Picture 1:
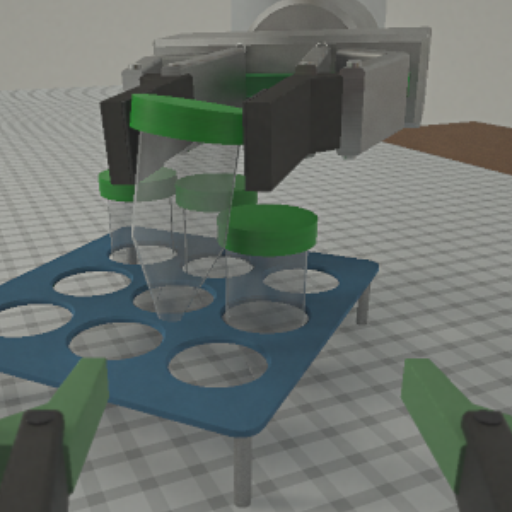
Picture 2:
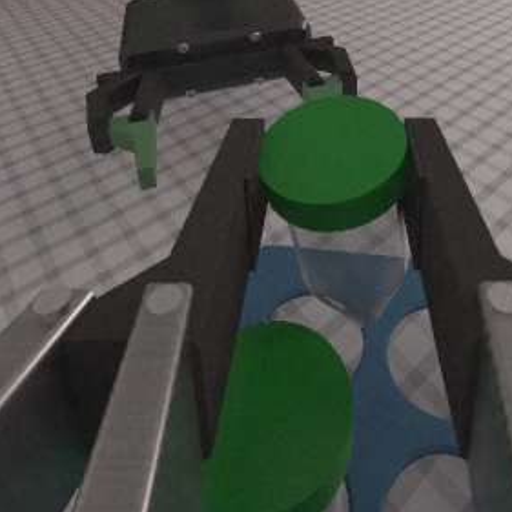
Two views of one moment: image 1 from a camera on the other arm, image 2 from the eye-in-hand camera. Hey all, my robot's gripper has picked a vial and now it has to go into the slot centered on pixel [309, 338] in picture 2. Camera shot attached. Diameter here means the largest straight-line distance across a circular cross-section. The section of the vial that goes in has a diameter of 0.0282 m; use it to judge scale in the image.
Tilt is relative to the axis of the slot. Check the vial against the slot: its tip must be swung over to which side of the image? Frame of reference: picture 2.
Left
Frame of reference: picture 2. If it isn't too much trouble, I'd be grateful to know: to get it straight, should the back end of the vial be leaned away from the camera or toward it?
Away
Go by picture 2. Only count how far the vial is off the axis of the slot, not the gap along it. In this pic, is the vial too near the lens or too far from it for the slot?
Too near
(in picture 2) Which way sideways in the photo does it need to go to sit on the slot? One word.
left
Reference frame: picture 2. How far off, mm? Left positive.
-16 mm
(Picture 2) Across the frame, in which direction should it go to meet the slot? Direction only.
left
